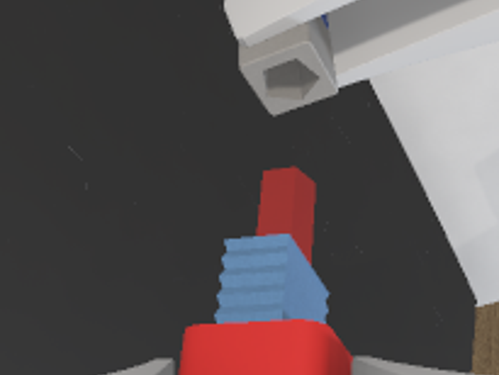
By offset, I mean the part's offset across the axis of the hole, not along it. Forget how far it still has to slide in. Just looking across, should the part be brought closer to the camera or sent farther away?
closer
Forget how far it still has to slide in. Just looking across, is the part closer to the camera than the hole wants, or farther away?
farther away
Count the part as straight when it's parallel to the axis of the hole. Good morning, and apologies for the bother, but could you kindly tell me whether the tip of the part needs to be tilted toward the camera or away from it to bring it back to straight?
Away
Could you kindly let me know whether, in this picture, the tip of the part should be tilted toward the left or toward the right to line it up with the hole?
The tip should be tilted toward the left.
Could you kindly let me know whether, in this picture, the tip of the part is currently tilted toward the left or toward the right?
The tip is tilted toward the right.
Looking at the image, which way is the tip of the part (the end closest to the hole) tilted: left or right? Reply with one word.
right
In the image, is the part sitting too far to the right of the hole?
No
